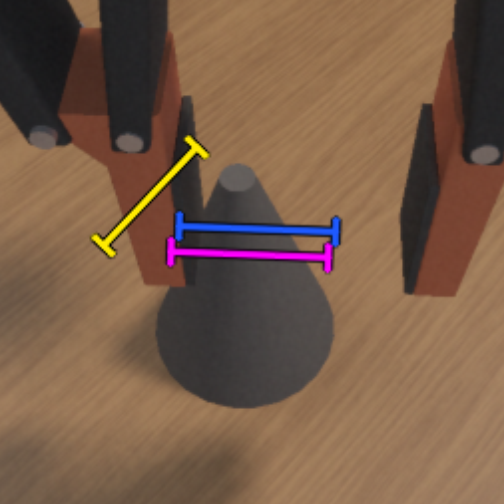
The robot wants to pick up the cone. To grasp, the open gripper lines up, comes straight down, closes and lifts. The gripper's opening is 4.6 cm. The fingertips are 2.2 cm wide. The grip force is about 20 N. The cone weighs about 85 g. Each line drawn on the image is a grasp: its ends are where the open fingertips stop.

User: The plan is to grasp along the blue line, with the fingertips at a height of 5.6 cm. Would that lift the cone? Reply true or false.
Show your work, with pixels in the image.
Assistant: Open fingertips: [179, 226] and [335, 231]
Way in: clear.
The fingers overlap it by 2.4 cm from their tips.
Width at the pads: 2.4 cm
Once gripped, the pads press on it about 20° from head-on.
Weight: about 85 g
Center of mass: [243, 288], 0.0 cm horizontally from the middle of where it's gripped
The pads can hold that.
Answer: true
